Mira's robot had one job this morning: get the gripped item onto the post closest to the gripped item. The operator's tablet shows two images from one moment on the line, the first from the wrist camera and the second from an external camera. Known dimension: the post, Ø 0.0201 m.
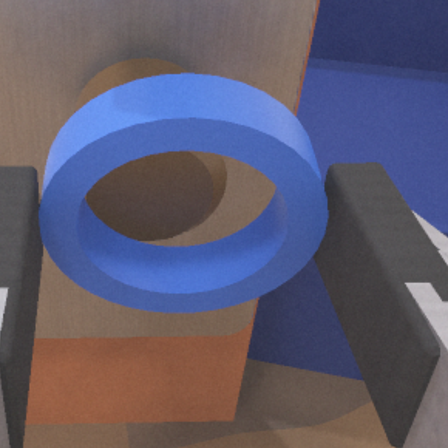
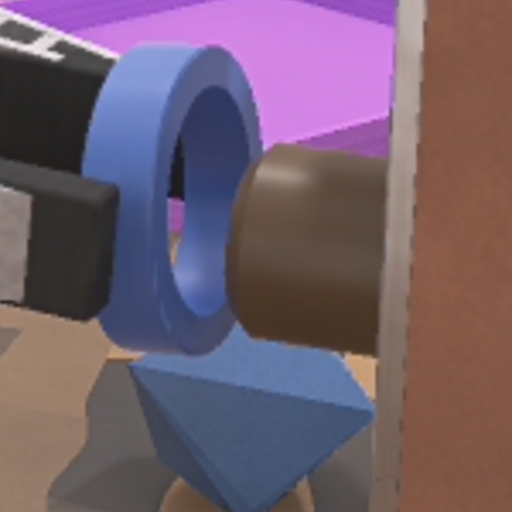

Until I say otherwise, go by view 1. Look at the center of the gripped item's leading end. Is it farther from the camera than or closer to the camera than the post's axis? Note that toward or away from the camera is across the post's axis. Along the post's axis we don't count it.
closer

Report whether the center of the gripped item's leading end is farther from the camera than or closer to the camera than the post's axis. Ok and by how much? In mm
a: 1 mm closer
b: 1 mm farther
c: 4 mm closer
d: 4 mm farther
c

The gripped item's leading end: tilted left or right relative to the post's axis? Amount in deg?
right, 4 degrees

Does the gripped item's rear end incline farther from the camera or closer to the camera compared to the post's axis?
farther

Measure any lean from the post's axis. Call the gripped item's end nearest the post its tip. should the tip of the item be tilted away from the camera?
yes

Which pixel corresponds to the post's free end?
(149, 194)

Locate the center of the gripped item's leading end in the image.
(178, 182)

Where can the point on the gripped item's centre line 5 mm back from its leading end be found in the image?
(180, 213)

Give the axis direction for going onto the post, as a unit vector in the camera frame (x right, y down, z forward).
[-0.02, -0.62, 0.79]

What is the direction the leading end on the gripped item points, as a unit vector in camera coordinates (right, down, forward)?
[0.03, -0.69, 0.72]

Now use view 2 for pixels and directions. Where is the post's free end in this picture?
(248, 237)

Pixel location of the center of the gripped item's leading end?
(210, 200)

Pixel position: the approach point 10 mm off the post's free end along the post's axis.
(156, 223)

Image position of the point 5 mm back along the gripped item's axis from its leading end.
(165, 197)

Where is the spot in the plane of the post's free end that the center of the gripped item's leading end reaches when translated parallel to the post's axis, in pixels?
(241, 204)

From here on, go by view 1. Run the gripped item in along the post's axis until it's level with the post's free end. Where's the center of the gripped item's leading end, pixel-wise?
(176, 166)
